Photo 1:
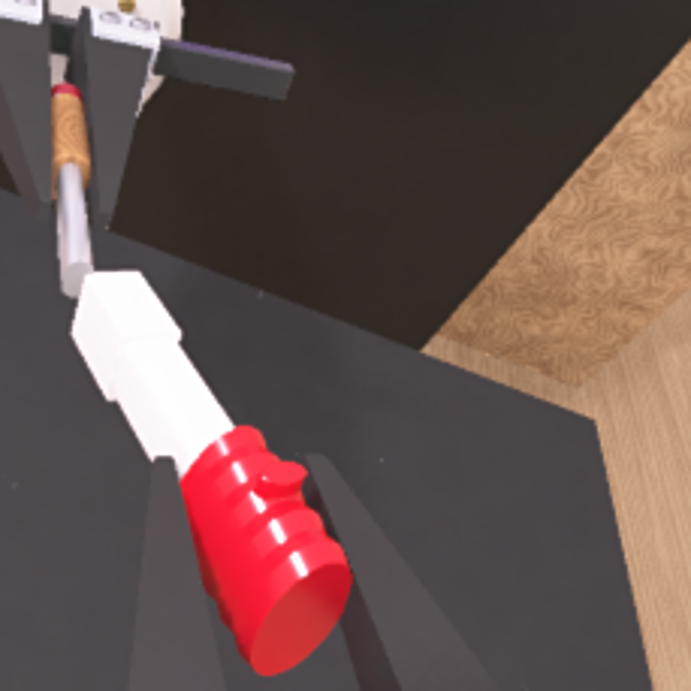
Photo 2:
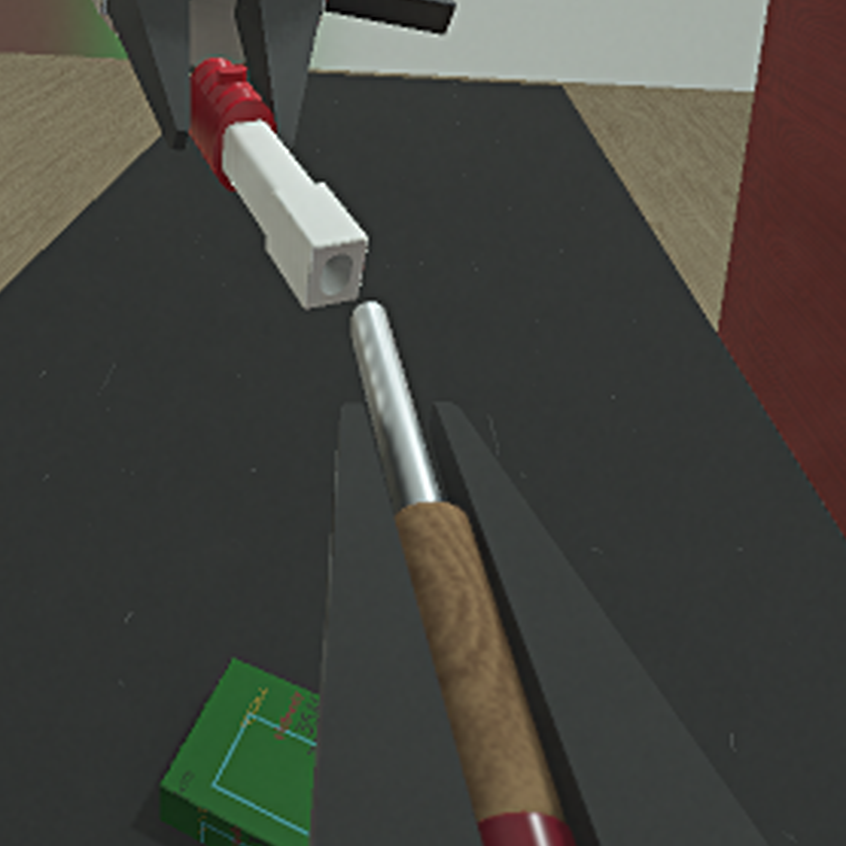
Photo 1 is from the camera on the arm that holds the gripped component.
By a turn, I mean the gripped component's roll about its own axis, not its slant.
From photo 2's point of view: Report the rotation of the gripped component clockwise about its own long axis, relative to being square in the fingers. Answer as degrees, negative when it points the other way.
-10

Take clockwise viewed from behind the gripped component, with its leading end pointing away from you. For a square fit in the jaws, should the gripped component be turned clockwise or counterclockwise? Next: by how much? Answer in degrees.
counterclockwise, 10°

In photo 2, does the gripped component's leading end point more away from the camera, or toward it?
toward

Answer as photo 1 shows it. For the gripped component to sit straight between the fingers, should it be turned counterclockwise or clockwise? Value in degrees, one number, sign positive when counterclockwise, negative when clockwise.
10

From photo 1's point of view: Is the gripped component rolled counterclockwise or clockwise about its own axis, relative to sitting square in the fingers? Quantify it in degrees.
clockwise, 10°
